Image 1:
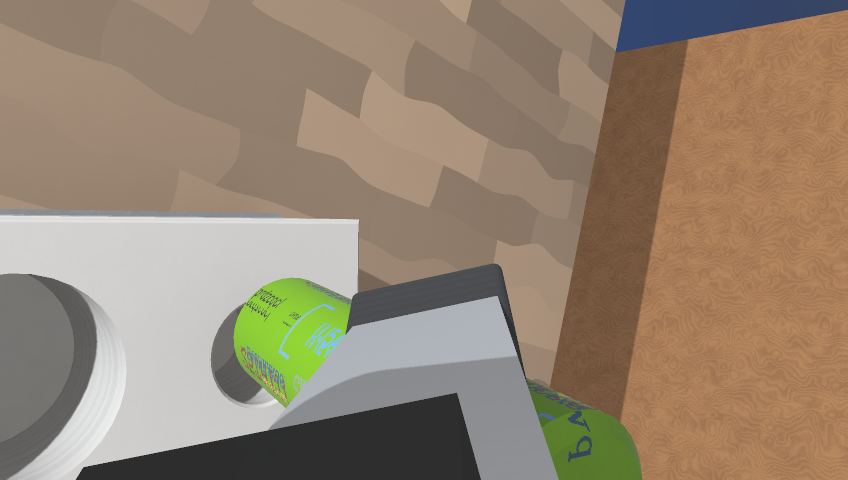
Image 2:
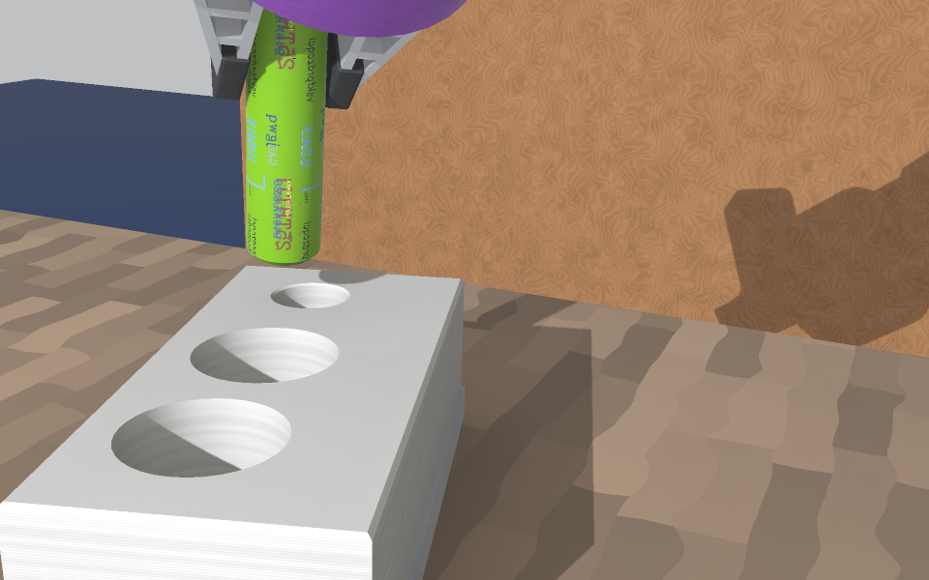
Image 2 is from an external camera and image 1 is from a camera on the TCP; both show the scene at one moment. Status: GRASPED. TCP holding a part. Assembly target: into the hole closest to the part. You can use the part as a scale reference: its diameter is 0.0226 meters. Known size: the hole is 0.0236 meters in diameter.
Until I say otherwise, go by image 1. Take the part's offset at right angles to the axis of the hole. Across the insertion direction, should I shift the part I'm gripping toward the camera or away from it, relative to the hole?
I should shift it away from the camera.
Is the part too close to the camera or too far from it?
Too close
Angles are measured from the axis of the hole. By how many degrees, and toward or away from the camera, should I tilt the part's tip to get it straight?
8.3 degrees, toward the camera.
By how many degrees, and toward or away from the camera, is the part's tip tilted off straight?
8.3 degrees, away from the camera.
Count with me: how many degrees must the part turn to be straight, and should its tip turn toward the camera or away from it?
8.3 degrees, toward the camera.
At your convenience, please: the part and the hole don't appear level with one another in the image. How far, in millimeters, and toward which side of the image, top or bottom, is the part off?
Toward the top, 5.8 mm
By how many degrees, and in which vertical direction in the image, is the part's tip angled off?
8.3° up
